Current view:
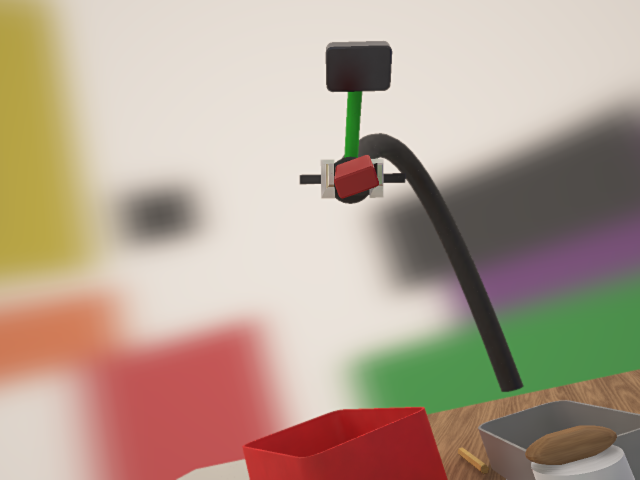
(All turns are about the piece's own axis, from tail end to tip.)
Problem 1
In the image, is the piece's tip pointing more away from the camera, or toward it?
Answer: Toward

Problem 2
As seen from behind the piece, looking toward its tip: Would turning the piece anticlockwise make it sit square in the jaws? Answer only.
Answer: Yes

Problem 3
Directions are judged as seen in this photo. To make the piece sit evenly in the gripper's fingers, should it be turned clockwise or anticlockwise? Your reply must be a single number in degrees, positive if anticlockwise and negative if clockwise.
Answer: -19
